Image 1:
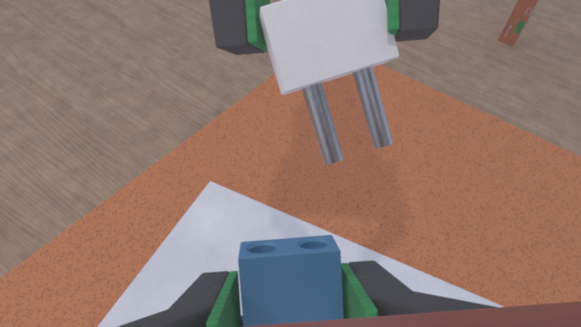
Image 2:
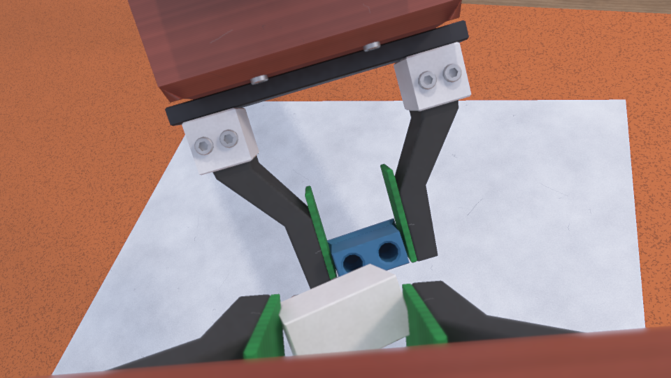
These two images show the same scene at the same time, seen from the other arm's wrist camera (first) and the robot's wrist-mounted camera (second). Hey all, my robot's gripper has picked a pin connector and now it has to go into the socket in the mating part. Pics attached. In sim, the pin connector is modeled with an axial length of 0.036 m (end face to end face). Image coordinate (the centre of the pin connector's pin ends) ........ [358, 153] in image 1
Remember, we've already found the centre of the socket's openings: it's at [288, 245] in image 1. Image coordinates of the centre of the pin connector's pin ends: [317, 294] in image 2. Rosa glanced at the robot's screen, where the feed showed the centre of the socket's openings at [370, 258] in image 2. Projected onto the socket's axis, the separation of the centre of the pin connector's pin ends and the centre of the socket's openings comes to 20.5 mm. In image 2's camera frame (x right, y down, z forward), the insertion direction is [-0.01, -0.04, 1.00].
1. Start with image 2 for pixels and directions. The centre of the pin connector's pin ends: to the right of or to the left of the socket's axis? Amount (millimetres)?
Left, 16.6 mm

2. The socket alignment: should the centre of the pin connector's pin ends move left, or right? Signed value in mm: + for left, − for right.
-16.6
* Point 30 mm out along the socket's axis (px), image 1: [280, 116]

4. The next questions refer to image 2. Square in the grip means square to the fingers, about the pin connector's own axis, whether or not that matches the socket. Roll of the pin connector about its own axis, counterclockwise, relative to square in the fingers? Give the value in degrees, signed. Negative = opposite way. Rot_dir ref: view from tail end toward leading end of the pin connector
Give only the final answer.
+16

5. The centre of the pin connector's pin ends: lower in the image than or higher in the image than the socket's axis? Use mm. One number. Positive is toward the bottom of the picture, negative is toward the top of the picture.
+5.9

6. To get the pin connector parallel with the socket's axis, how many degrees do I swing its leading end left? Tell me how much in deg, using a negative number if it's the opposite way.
-13
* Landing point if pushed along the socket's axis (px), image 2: [319, 277]
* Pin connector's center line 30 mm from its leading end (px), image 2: [345, 321]
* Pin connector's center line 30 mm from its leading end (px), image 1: [321, 23]
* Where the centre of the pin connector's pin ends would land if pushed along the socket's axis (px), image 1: [361, 238]

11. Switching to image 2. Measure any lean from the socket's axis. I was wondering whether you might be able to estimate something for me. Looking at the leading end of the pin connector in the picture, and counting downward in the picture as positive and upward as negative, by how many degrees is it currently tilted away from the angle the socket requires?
+4°

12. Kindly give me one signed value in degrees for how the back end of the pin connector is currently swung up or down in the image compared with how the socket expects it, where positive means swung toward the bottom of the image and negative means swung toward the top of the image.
-4°
